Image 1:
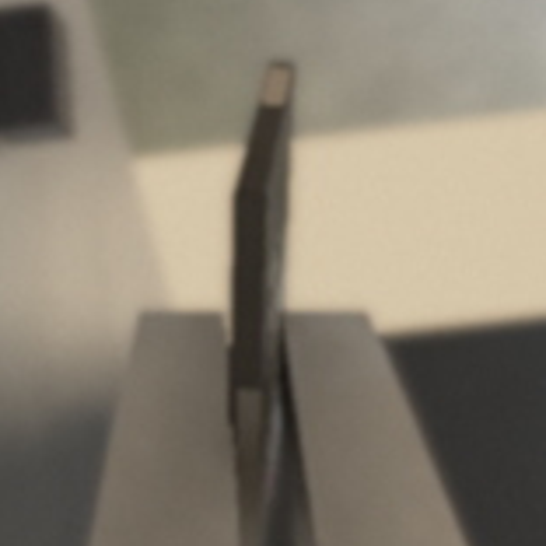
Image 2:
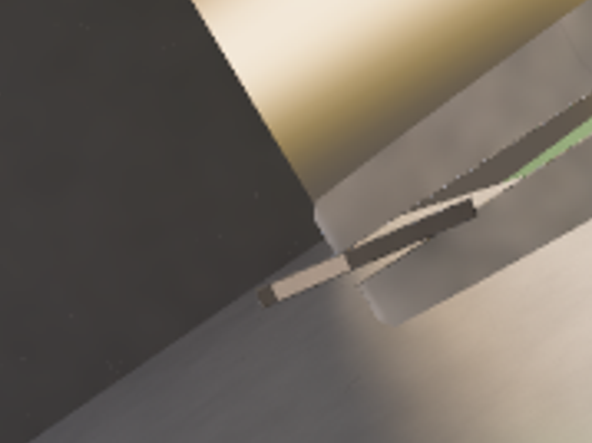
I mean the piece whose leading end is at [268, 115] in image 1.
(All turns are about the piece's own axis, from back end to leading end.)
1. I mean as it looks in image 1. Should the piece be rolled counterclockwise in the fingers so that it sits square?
Yes
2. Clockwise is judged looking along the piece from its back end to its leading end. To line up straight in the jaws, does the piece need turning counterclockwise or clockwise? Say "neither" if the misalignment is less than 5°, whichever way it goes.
Clockwise
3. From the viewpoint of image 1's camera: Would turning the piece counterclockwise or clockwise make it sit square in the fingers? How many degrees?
9° counterclockwise
